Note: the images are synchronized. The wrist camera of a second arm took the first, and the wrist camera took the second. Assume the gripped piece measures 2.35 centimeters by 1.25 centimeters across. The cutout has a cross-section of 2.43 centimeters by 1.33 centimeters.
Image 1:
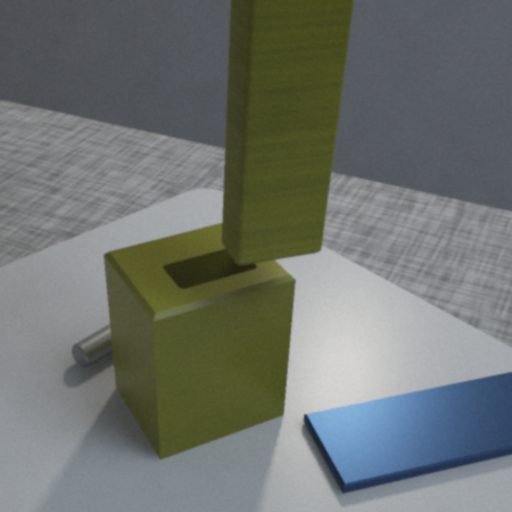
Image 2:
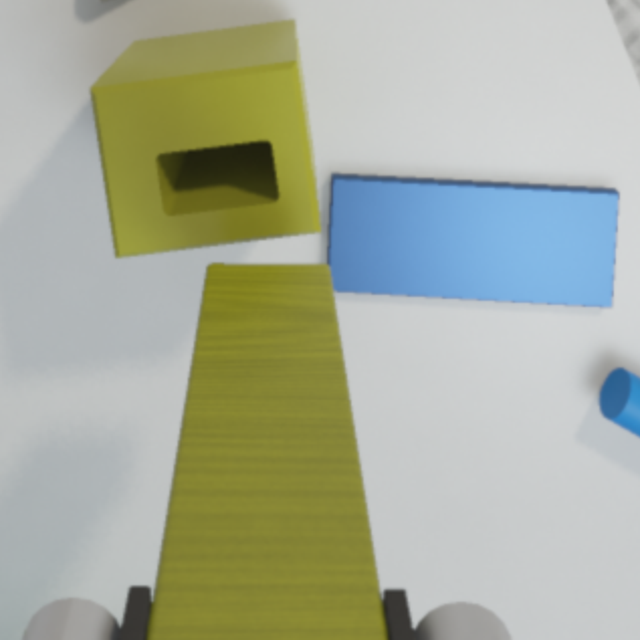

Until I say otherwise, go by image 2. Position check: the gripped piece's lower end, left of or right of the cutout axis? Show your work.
Leading end at [268, 292], cutout at [217, 178]
Gap along the axis ≈ 13.9 mm
Pushed straight in, it lands at [269, 261]
Its miss has a component of 62.8 px right
Scale that way ≈ 4.86 px/mm
Offset = 62.8 / 4.86 = 12.9 mm
So: right
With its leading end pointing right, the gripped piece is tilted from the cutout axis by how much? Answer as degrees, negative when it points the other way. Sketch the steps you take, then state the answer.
Leading end at [268, 292]
50 mm back along its center line: [267, 467]
If it were straight, that would be at [258, 469]
The difference has a component of 8.5 px right
At about 7.49 px/mm, that's 8.5 / 7.49 = 1.1 mm
Its rear end leans asin(1.1 / 50) = 1° that way, so its leading end points left
So: -1
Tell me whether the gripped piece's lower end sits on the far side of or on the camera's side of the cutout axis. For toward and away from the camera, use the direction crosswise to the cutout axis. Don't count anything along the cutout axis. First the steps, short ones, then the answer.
Image 2: leading end at [268, 292], cutout at [217, 178]
Image 1: leading end at [270, 249], cutout at [209, 266]
Let g be the gap along the axis, d the offset away from image 2's camera, and s the offset to the right in image 2
s ≈ 12.9 mm
In image 2 it looks 18.1 mm out along the axis: 0.34 g + 0.94 d - 0.1 s = 18.1
In image 1 it looks 4.6 mm out along the axis: 0.84 g - 0.54 d + 0.11 s = 4.6
Solving: g = 13.8 mm, d = 15.6 mm
So: far side
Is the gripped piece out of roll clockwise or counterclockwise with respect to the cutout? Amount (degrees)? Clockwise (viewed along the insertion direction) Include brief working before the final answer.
Across its leading end, its midline runs from [212, 292] to [323, 293]
Matched to the cutout, that would run from [213, 300] to [323, 285]
So it's rolled about 8° clockwise
So: 8 deg clockwise
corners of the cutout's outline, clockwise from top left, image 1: [161, 265], [236, 245], [258, 267], [180, 289]
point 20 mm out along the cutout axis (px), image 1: [210, 203]
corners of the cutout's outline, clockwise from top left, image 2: [154, 154], [271, 139], [280, 202], [164, 217]
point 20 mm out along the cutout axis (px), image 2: [208, 215]
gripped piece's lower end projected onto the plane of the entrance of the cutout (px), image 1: [268, 293]
